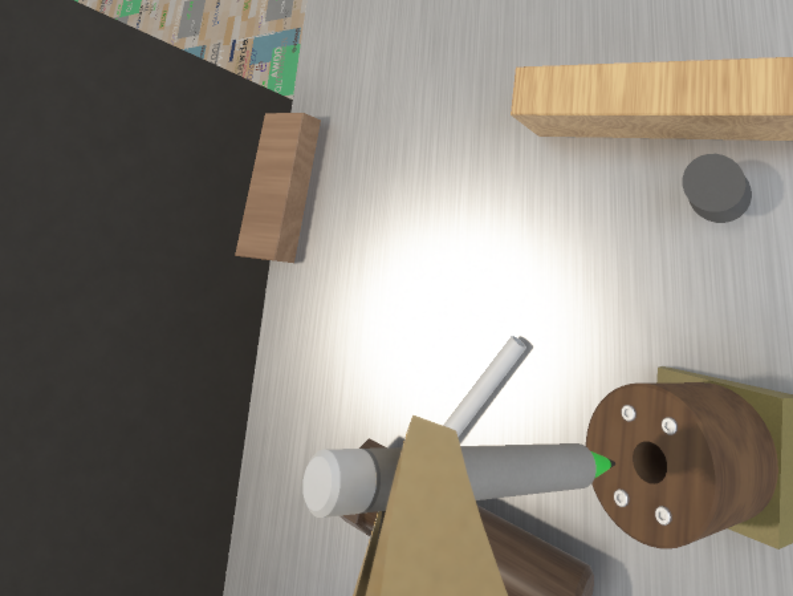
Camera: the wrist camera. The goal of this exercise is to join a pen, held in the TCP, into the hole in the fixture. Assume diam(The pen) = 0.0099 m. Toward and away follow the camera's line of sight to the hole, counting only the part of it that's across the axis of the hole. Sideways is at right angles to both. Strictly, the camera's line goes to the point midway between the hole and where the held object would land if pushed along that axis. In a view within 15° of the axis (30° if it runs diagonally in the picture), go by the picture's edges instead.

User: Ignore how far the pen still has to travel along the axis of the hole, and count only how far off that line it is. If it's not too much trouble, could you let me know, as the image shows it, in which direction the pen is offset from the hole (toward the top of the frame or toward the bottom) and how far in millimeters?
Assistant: Toward the top of the frame, 1.3 mm
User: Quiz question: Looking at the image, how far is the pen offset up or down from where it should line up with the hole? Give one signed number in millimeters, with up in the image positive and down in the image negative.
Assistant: +1.3 mm
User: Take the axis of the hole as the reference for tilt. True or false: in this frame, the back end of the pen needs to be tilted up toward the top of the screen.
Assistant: False
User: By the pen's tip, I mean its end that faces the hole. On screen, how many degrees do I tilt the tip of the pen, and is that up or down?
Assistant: 3°, up
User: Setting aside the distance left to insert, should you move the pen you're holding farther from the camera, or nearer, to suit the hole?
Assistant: Nearer
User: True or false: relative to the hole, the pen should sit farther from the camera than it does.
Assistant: False
